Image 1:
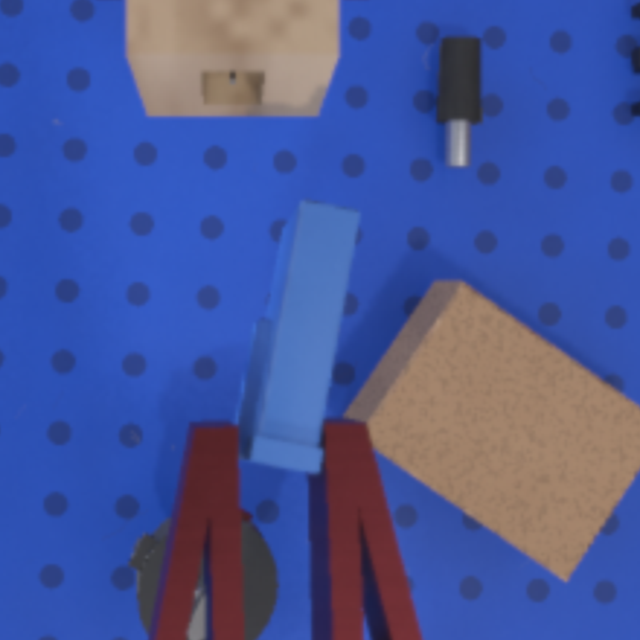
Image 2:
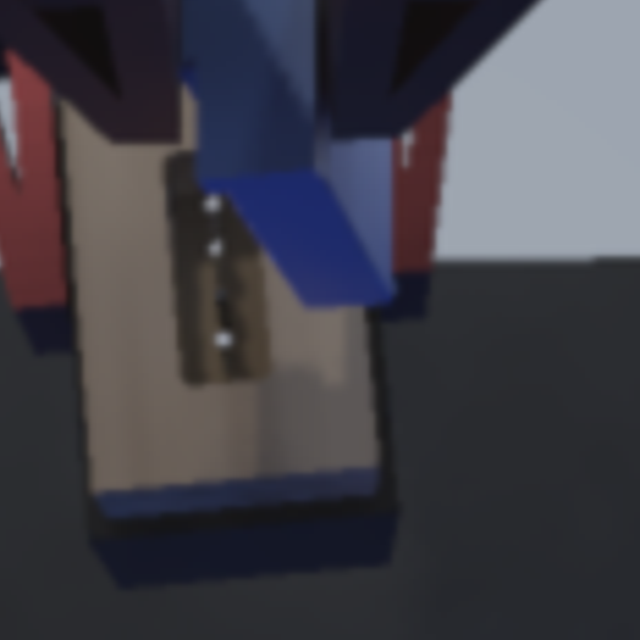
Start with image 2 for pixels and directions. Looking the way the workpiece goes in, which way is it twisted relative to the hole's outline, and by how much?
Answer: Clockwise, 4.1°
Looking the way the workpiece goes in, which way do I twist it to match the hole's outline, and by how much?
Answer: Counterclockwise, 4.1°
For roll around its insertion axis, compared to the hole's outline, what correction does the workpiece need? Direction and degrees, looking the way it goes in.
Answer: Counterclockwise 4.1°
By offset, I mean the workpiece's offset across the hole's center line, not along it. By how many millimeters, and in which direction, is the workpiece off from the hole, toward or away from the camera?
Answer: 0.6 mm away from the camera
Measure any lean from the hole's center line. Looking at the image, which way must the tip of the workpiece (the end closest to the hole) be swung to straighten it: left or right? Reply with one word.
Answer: left
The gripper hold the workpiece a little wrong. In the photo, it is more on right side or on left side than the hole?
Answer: Right side
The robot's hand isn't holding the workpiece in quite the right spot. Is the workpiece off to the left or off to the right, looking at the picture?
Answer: It's off to the right.
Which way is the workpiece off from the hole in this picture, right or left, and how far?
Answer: Right, 8.3 mm
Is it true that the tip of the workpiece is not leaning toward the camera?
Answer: No
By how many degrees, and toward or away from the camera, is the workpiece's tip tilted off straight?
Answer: 5.0 degrees, toward the camera.
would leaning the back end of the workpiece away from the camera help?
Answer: no
